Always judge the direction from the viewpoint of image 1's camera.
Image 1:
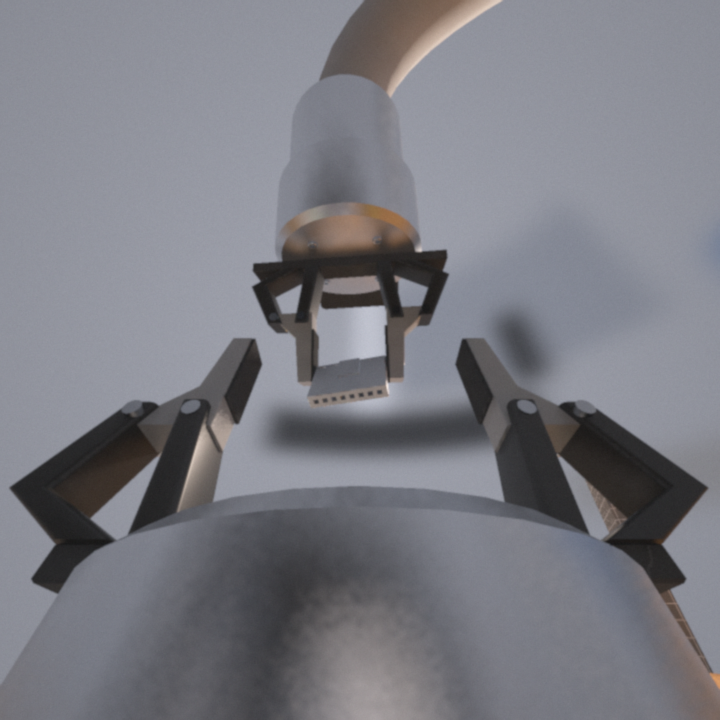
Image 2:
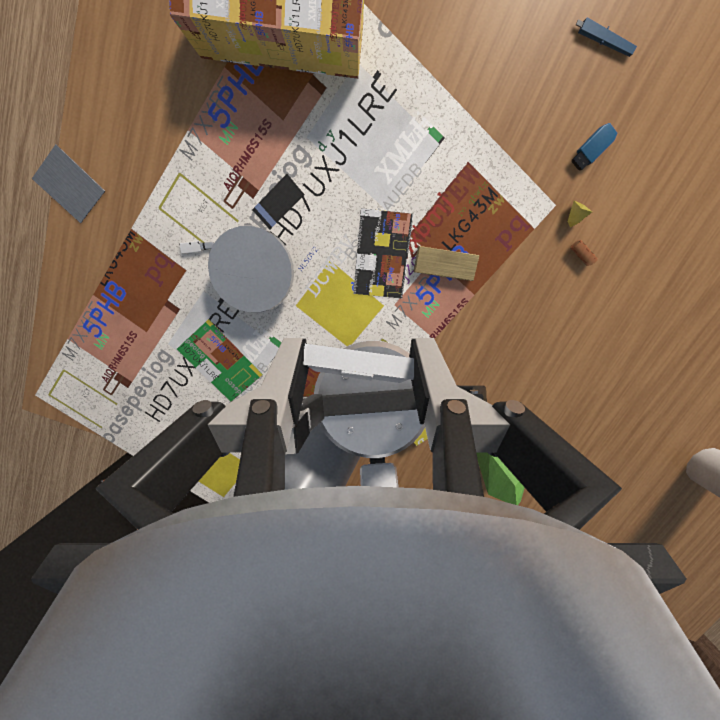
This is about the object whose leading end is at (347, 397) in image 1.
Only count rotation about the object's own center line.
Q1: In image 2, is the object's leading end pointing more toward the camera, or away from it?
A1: away

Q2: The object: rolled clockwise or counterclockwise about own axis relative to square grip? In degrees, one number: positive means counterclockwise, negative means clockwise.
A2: 8

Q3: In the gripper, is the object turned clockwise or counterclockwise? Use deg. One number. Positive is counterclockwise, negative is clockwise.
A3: 8

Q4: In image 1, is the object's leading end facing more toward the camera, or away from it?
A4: toward
